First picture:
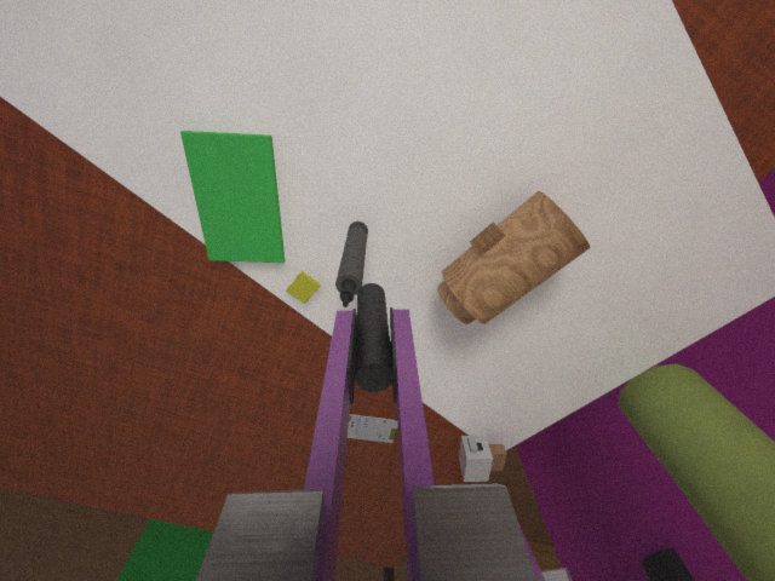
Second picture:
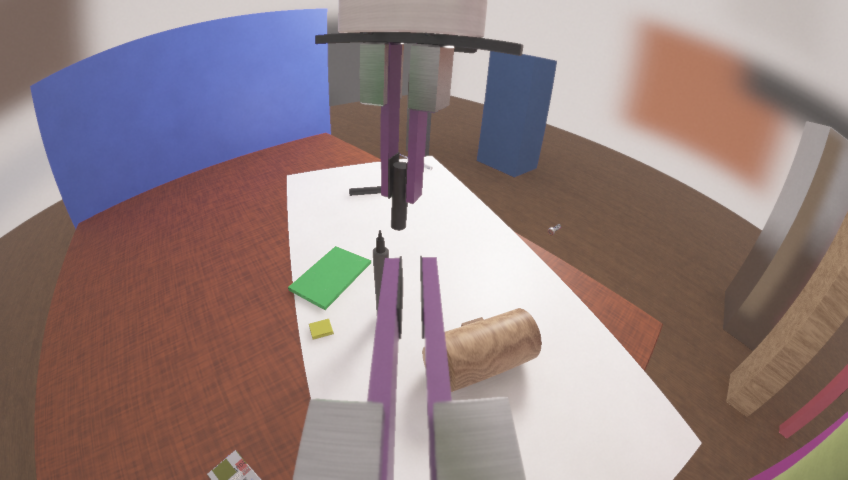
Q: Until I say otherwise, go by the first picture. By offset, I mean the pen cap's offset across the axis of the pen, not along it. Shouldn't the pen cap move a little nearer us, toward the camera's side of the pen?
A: No
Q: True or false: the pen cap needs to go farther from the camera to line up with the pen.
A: True
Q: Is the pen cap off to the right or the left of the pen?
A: It's off to the right.
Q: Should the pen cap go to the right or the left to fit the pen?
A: It should go to the left.
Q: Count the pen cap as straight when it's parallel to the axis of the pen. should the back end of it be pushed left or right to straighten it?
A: left
